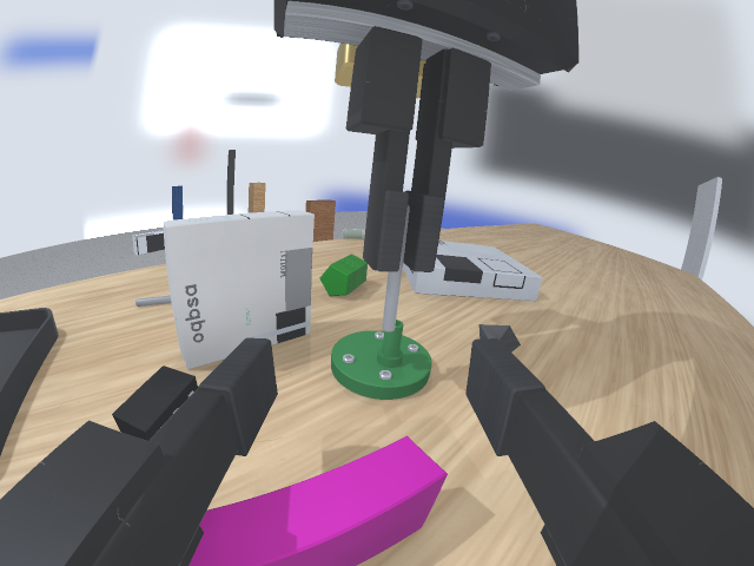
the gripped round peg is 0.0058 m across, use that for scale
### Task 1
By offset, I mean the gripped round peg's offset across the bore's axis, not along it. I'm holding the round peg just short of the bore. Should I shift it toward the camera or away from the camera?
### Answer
I should shift it away from the camera.
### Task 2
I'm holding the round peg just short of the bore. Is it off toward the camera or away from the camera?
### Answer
It's off toward the camera.
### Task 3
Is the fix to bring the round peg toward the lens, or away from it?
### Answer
Away from the lens, 8.6 mm.
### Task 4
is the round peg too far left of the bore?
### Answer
yes
